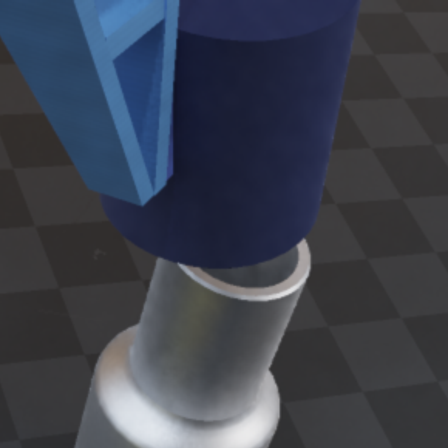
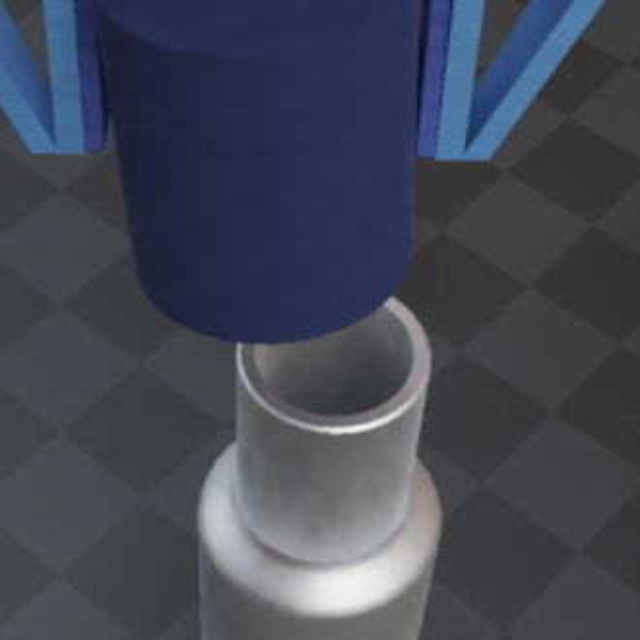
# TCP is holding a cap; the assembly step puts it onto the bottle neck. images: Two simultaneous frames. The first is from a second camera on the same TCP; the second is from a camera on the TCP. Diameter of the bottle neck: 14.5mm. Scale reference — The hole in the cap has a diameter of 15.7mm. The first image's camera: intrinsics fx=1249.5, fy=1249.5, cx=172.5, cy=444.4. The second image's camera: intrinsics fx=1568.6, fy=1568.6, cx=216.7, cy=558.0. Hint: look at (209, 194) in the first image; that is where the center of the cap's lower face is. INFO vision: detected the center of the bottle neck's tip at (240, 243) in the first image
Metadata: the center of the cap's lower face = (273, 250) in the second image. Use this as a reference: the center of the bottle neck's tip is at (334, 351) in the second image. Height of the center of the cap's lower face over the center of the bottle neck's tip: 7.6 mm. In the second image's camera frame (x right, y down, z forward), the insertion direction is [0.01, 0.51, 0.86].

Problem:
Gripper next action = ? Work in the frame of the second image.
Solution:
Swing the cap's top 5° to the right and 8° toward the viewer, pivoting on its lower end. Move the cap 5 mm to the right and 3 mm toward the viewer. Then guide it straight on.
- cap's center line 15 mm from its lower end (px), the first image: (225, 49)
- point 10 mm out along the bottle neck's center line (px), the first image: (268, 163)
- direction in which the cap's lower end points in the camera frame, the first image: [-0.06, 0.62, 0.78]
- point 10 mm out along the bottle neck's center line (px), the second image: (342, 260)
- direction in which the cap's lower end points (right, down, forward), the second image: [0.08, 0.63, 0.78]
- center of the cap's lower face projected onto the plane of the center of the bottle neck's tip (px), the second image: (270, 319)
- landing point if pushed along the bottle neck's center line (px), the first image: (190, 254)
